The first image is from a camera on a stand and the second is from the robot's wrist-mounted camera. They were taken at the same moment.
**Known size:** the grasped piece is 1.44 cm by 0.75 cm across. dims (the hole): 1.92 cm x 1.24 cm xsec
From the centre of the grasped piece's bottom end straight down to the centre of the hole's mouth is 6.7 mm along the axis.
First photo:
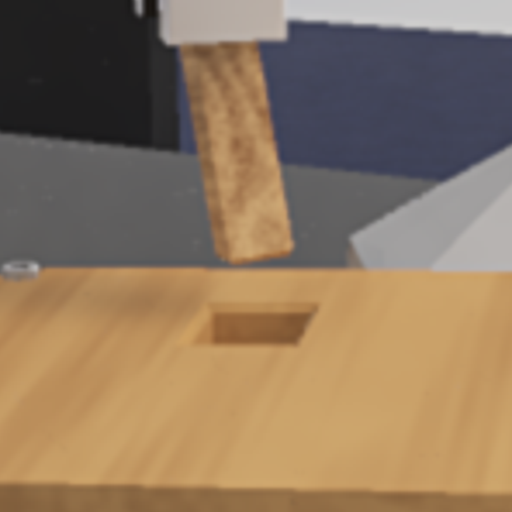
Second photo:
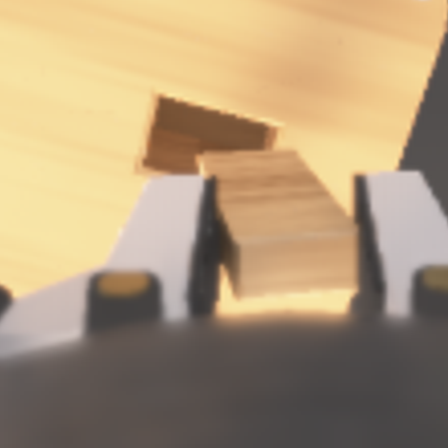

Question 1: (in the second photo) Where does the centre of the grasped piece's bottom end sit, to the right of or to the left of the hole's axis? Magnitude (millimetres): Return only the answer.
6.0 mm right
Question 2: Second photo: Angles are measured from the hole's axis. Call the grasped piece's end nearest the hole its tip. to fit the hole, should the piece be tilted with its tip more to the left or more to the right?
right
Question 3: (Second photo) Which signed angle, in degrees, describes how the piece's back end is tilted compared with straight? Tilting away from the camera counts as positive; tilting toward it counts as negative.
-9°
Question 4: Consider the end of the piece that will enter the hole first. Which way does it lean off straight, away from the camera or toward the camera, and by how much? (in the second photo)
Away from the camera, 9°
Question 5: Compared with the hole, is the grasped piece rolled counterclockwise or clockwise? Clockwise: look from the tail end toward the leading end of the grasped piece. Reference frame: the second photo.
counterclockwise
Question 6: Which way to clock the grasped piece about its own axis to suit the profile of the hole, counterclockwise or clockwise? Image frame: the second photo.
clockwise
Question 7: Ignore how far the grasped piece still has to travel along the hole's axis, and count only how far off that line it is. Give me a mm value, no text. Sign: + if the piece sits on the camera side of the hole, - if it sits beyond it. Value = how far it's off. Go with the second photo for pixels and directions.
-0.7
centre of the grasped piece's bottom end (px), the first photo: [254, 257]
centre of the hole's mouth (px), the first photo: [250, 323]
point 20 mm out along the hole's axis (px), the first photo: [245, 159]
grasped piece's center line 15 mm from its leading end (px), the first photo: [233, 135]
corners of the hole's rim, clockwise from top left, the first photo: [211, 304], [311, 305], [291, 343], [185, 342]
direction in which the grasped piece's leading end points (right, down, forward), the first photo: [0.17, 0.98, 0.06]
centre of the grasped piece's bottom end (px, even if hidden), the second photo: [246, 174]
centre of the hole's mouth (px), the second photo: [209, 149]
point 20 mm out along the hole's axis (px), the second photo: [201, 199]
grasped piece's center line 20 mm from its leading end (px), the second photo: [267, 210]
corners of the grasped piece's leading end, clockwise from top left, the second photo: [202, 157], [288, 151], [289, 191], [204, 197]
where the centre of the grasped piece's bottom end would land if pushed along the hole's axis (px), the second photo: [247, 158]
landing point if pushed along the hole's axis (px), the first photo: [256, 311]
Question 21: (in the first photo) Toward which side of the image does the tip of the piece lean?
Right
